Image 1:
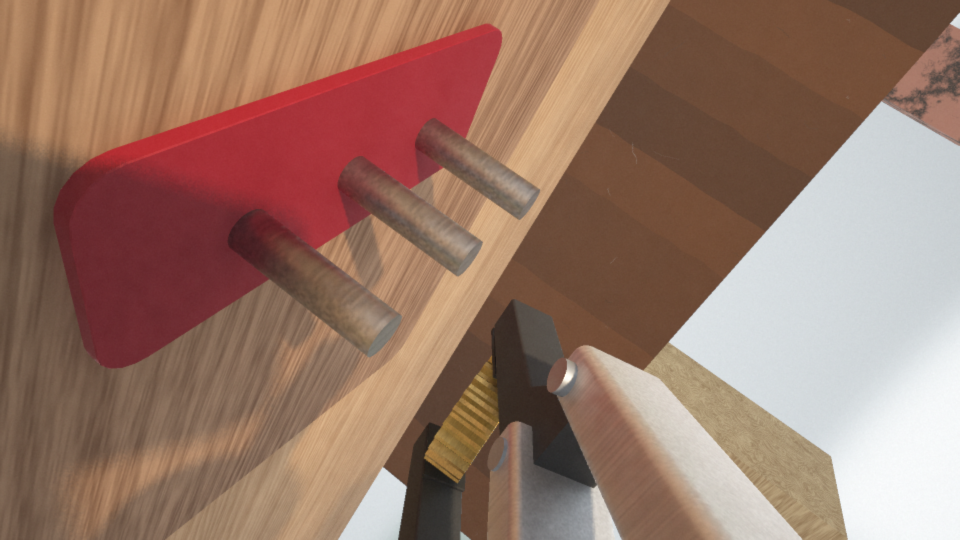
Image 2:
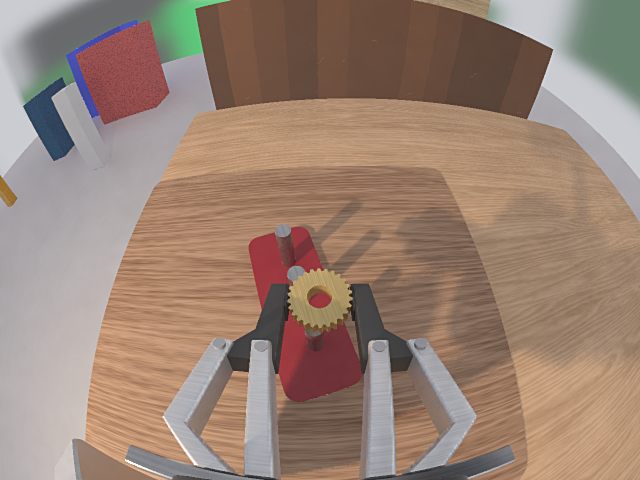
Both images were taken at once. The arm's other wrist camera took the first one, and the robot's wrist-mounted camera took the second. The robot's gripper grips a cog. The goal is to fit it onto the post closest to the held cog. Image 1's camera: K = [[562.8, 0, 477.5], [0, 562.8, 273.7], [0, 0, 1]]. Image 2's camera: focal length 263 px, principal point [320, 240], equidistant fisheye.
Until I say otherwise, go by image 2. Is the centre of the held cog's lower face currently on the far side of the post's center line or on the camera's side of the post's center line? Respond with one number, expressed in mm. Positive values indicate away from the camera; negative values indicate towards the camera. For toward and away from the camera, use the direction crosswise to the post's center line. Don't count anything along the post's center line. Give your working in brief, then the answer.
Image 2: leading end at [320, 303], post at [313, 326]
Image 1: leading end at [465, 399], post at [384, 336]
Let g be the gap along the axis, d the offset away from image 2's camera, and s the offset to the right in image 2
s ≈ 3.6 mm
In image 2 it looks 10.0 mm out along the axis: 0.3 g + 0.95 d - 0.04 s = 10.0
In image 1 it looks 20.7 mm out along the axis: 0.97 g + 0.18 d + 0.14 s = 20.7
Solving: g = 20.0 mm, d = 4.4 mm
Final answer: 4.4
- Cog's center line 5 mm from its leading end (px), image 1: [486, 414]
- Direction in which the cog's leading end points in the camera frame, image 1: [-0.82, -0.55, 0.18]
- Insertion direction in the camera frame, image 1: [-0.80, -0.58, 0.17]
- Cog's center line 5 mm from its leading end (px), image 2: [319, 299]
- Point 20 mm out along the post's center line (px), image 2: [312, 313]
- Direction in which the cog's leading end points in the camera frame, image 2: [0.04, 0.59, 0.80]
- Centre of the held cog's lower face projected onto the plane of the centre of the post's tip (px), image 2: [320, 318]
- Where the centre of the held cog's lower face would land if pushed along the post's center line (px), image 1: [389, 340]
